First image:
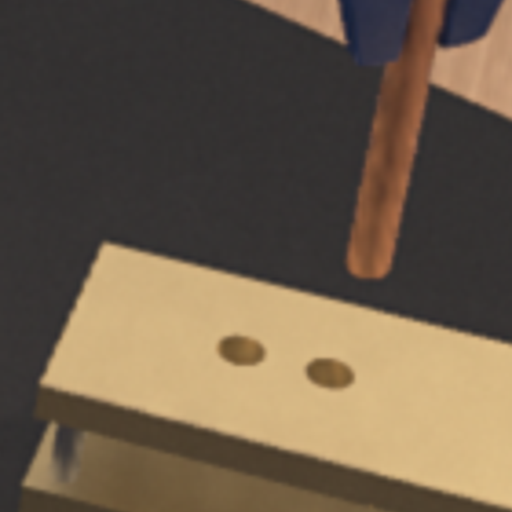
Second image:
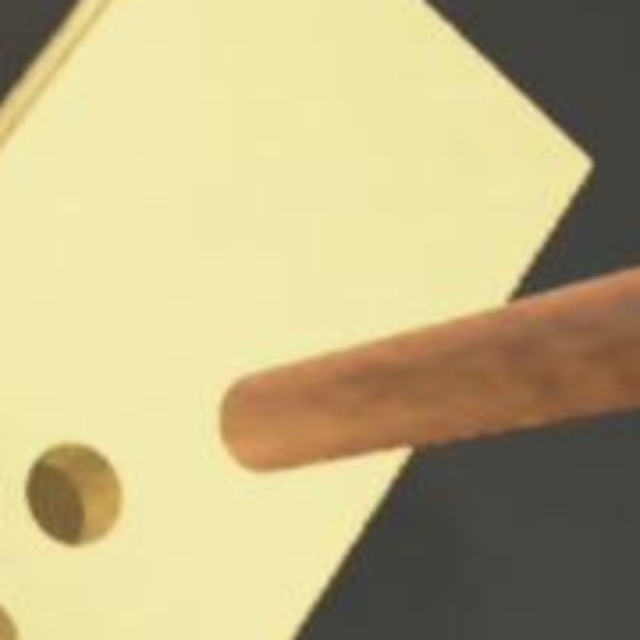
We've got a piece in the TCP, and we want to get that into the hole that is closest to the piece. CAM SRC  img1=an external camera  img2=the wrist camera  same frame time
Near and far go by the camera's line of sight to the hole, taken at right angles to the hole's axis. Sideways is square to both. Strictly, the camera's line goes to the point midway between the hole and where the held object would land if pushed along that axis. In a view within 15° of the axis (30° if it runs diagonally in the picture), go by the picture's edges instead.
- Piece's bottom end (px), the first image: [367, 263]
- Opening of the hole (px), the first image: [329, 373]
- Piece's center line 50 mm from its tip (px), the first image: [419, 15]
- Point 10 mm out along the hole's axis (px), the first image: [341, 325]
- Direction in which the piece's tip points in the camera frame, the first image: [0.02, 0.68, 0.74]
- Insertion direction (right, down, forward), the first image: [-0.04, 0.75, 0.66]
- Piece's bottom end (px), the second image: [261, 422]
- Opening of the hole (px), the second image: [74, 494]
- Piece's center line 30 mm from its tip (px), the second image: [581, 350]
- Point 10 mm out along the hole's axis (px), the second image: [128, 468]
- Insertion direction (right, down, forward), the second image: [-0.34, 0.08, 0.94]
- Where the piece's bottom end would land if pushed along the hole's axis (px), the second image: [108, 493]
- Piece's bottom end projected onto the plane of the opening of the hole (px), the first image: [338, 384]

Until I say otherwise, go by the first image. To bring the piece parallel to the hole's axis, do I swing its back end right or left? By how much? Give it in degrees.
Right, 1.5°

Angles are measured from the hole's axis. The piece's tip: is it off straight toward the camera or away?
Away, by 7.1°.

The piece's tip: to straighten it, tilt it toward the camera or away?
Toward, by 7.1°.

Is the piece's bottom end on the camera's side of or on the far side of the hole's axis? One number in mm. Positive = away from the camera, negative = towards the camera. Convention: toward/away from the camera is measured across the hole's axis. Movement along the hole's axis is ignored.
-2.3

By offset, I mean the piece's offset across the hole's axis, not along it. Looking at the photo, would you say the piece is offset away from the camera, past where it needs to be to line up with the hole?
No

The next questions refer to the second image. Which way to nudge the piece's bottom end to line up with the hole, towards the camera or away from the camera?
Towards

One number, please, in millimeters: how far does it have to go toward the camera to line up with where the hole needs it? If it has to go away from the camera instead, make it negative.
+2.7 mm
